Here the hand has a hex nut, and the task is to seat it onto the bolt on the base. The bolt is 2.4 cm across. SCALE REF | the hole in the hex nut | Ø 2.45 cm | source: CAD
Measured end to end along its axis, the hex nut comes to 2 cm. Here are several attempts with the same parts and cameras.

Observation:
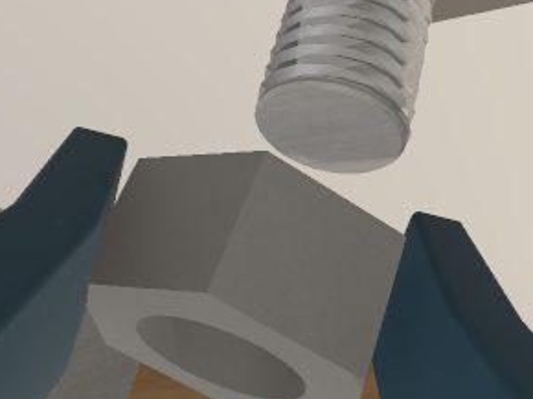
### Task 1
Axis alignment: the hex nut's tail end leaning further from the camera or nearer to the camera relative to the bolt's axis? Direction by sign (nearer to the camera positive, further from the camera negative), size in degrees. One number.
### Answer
0
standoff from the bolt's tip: 14.9 mm

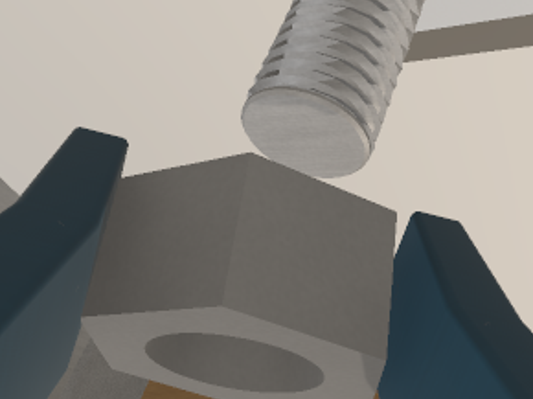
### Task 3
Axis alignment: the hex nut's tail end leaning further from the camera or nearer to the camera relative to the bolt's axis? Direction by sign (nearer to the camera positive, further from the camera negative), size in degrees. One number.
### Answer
-1
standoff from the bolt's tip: 22.9 mm

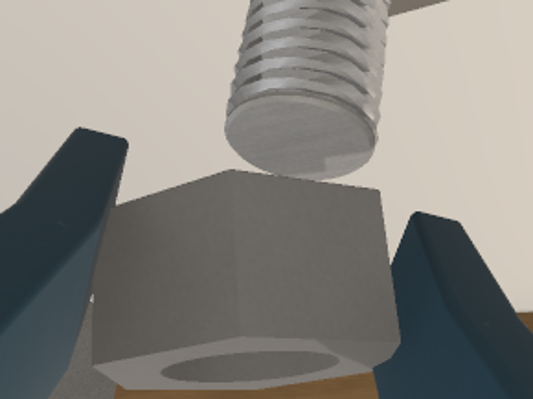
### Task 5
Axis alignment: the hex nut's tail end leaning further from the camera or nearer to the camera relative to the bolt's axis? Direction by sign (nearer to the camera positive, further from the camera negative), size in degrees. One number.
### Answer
-7
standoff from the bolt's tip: 13.7 mm

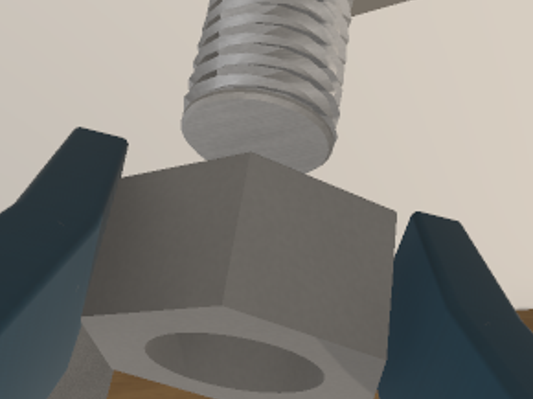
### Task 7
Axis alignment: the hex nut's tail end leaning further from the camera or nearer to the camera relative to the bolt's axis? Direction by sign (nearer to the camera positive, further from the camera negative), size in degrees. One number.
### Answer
0
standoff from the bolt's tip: 11.7 mm

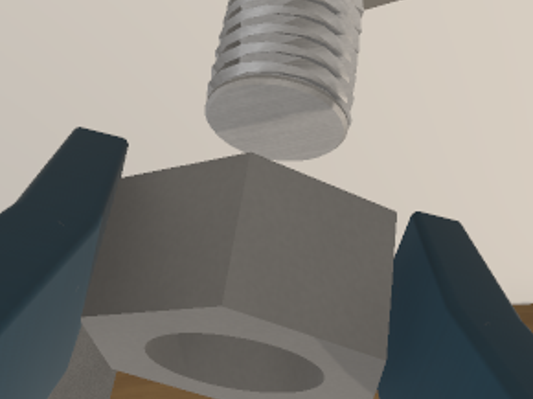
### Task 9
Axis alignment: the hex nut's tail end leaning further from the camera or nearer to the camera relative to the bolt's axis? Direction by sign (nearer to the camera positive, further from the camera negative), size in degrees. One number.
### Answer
0
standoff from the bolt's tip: 18.6 mm
